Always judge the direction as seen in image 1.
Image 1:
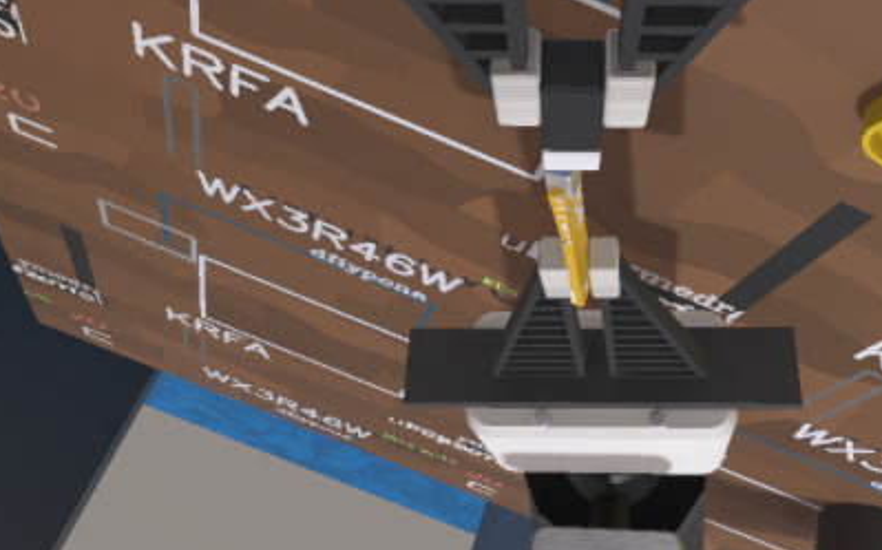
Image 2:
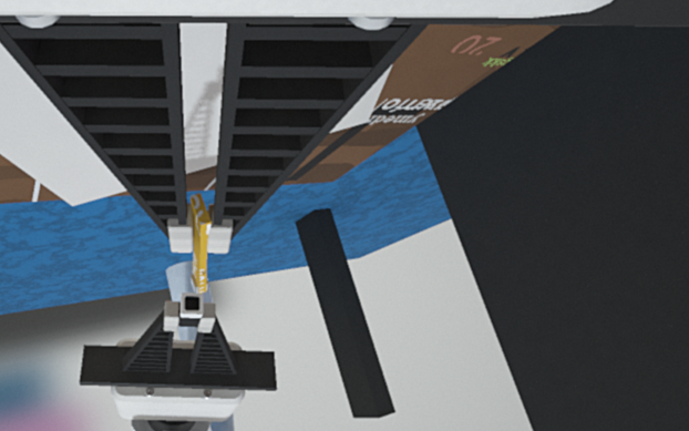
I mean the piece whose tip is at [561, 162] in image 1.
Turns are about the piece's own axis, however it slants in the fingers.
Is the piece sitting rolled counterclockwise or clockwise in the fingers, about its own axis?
clockwise
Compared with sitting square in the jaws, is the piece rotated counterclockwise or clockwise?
clockwise
